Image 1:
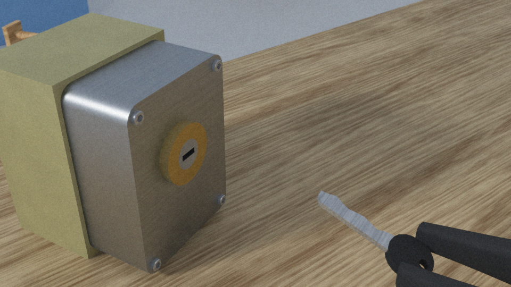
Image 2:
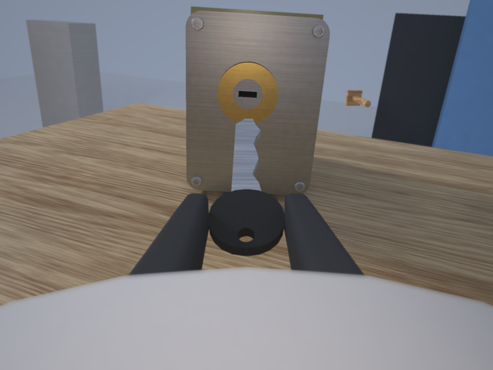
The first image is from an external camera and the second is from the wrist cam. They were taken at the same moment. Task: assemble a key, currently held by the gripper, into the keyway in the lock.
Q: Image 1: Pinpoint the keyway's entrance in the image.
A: (188, 154)
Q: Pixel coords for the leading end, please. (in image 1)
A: (318, 194)
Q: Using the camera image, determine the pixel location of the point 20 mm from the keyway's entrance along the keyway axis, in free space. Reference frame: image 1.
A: (227, 167)
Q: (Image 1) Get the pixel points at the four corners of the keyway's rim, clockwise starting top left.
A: (182, 156), (194, 146), (194, 152), (182, 161)
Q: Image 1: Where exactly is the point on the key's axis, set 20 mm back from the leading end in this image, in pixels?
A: (362, 224)
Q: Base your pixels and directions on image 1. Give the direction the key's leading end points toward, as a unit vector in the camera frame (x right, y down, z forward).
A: [-0.80, -0.56, 0.19]
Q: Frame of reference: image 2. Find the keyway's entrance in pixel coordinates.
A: (247, 94)
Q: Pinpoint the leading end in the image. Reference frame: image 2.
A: (248, 121)
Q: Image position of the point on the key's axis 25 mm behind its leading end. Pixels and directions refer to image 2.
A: (247, 175)
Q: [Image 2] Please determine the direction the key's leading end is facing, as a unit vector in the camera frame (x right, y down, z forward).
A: [0.02, -0.71, 0.71]
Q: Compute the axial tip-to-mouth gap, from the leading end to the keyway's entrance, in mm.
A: 62.2
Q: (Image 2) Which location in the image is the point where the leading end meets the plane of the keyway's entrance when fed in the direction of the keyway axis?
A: (248, 89)
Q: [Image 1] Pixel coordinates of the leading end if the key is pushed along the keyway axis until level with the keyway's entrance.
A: (188, 149)
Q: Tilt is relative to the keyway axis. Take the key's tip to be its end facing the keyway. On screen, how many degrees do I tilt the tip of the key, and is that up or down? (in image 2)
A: 21.6°, down
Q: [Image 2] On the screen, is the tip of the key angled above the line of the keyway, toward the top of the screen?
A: Yes
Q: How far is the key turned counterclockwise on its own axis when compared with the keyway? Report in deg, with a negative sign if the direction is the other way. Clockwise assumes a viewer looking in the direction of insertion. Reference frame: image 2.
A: 3.3
